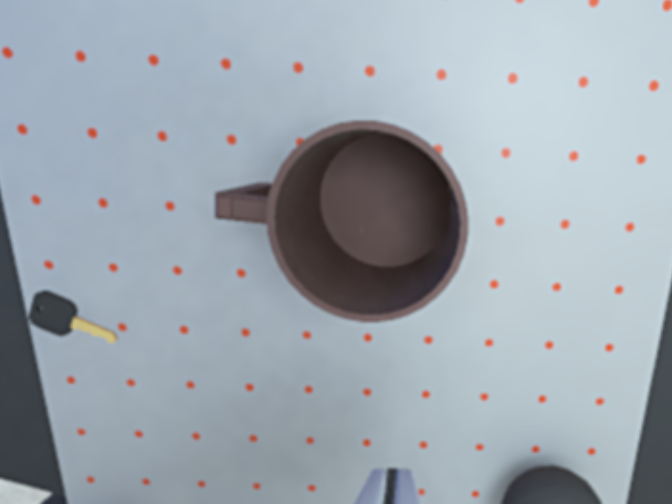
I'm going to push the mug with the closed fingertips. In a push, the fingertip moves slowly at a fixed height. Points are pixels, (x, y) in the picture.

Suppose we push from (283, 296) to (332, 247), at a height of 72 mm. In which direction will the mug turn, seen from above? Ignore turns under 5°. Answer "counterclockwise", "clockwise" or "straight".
straight
